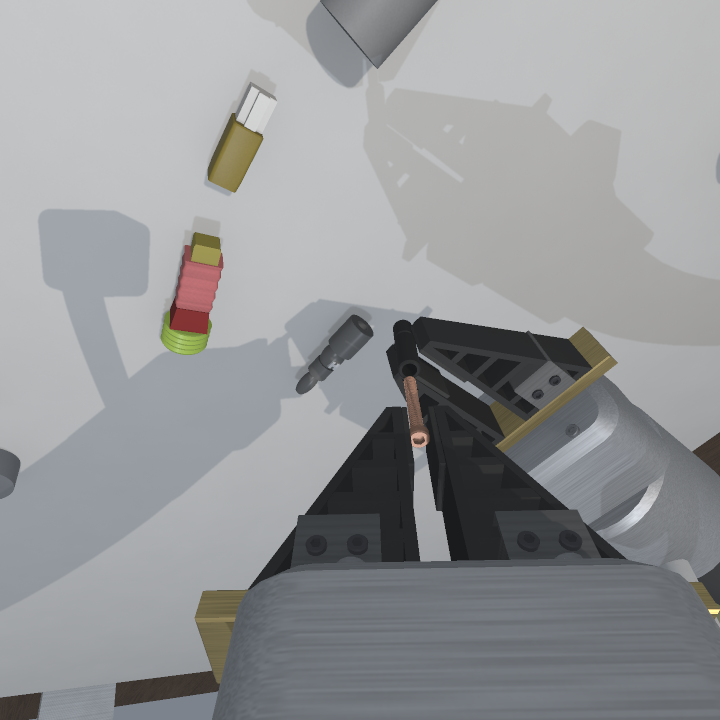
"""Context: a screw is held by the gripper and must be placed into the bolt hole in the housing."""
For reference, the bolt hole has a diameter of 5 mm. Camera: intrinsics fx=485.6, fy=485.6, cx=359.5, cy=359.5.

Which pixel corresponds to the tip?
(409, 380)
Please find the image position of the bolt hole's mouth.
(409, 370)
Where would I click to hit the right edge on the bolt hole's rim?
(417, 369)
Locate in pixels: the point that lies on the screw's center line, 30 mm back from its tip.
(418, 439)
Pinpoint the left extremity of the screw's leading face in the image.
(403, 381)
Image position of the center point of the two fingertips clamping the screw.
(416, 428)
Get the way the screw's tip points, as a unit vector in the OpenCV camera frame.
[0.00, -0.50, 0.86]
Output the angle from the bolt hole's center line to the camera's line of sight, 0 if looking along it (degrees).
32°
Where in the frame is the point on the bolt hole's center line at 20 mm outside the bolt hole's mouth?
(415, 405)
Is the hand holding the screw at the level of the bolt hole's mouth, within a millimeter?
Yes
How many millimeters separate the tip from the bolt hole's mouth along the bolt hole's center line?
0.1 mm
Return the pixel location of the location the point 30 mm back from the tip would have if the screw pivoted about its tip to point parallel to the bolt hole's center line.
(418, 439)
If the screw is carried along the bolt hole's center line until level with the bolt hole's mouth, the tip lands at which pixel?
(409, 380)
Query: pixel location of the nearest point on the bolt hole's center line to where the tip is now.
(409, 370)
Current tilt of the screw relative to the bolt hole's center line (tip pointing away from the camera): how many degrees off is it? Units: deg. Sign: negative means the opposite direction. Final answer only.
0
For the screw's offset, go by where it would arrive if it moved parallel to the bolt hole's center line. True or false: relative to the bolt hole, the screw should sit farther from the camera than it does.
False
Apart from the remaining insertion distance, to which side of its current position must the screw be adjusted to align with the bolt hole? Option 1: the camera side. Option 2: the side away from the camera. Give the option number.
1
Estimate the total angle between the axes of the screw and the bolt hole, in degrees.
0°
